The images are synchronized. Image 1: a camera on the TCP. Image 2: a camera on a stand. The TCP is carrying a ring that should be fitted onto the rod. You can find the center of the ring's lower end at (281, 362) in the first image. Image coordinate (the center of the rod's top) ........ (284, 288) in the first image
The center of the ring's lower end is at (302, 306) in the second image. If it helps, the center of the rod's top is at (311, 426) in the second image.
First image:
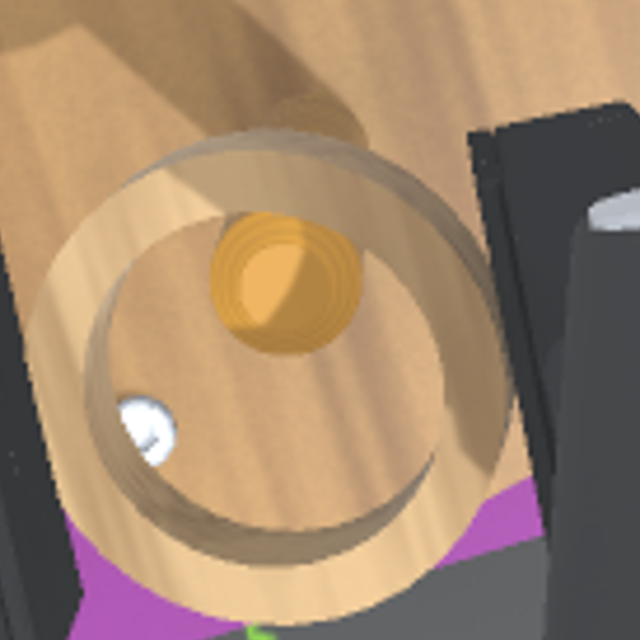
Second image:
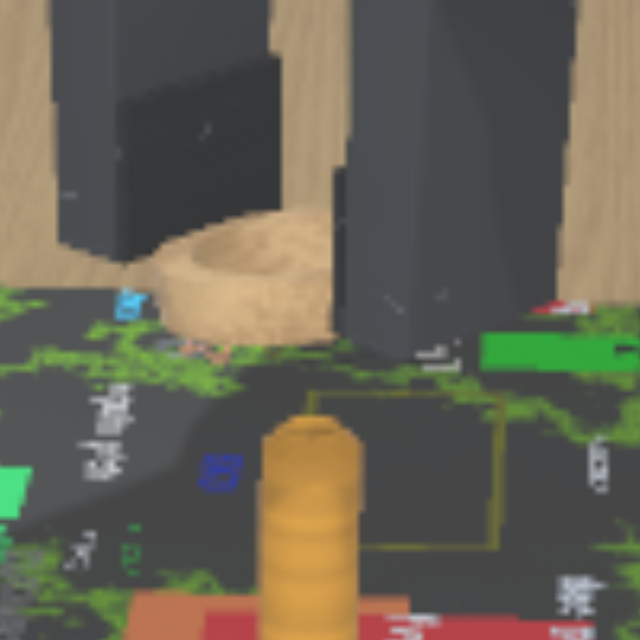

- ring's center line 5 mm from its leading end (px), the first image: (265, 387)
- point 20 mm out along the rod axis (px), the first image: (268, 368)
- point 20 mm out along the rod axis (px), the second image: (314, 225)
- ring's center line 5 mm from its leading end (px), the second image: (297, 254)
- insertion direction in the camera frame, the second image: [-0.04, 0.95, 0.31]
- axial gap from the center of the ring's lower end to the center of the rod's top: 12.5 mm
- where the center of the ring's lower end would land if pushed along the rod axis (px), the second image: (300, 430)
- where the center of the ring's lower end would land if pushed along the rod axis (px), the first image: (290, 312)
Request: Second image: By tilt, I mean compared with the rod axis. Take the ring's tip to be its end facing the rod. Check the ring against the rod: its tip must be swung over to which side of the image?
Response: Left
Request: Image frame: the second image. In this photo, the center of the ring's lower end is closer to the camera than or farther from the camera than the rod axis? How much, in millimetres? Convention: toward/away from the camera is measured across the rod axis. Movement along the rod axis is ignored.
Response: closer, 1.2 mm
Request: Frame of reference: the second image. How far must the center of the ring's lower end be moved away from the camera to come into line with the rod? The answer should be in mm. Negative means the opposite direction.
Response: 1.2
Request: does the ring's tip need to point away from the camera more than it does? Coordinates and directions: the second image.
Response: yes
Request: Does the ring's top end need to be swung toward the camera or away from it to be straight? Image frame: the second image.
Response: The top end needs to be swung toward the camera.
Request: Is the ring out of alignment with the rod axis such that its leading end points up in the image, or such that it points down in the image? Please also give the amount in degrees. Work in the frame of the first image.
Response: up, 2°
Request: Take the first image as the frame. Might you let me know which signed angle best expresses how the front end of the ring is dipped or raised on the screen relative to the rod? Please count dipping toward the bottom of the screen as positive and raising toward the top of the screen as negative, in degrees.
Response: -2°
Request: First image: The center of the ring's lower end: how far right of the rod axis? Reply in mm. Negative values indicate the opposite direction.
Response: 0.3
